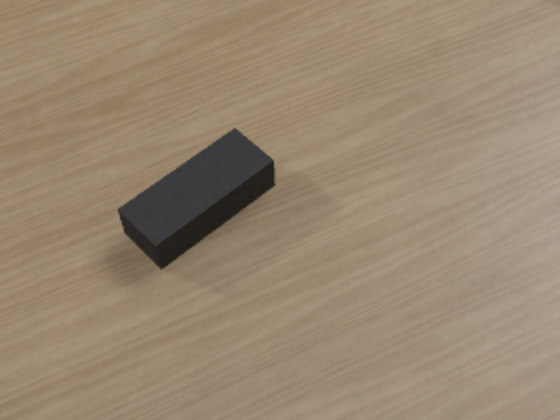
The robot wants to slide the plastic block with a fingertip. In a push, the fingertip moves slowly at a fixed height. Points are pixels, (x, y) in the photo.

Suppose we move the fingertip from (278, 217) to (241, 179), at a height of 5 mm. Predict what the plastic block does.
It slides, and turns counterclockwise by about 30° (seen from above).
